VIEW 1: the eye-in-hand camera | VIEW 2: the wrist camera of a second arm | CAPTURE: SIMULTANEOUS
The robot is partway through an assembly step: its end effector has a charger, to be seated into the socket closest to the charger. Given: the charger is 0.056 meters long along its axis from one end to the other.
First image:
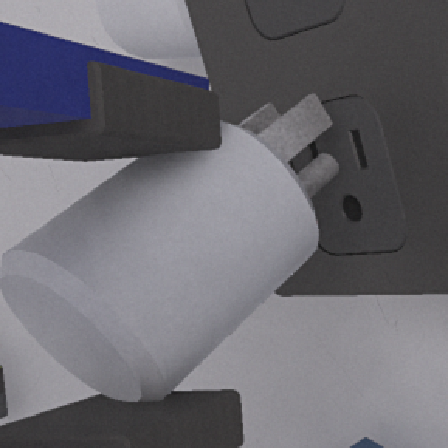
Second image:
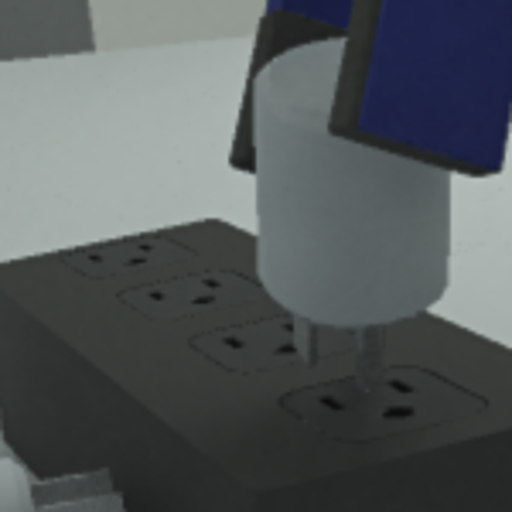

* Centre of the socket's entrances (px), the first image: [342, 179]
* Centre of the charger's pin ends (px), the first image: [314, 136]
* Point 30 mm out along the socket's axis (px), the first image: [209, 223]
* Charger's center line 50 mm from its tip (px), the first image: [102, 314]
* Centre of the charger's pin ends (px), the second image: [352, 365]
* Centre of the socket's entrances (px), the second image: [380, 402]
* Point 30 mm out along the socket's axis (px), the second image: [355, 223]
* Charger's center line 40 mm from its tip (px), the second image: [352, 160]
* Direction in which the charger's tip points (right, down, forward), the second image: [0.07, 0.93, 0.37]
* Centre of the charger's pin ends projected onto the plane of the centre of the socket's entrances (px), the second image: [356, 387]
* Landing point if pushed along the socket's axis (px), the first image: [330, 131]
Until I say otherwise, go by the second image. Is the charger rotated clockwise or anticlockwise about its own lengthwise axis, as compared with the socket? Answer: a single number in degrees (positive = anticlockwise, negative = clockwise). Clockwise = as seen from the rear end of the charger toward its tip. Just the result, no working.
-1
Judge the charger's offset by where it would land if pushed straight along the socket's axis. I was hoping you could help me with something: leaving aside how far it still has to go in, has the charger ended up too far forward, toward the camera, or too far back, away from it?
back
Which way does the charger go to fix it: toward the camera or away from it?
Toward the camera, 8.6 mm.
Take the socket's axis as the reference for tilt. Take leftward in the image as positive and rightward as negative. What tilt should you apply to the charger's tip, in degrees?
-7°
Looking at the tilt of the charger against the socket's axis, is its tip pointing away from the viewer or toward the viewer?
Away
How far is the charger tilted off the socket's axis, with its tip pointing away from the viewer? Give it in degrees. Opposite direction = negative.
19
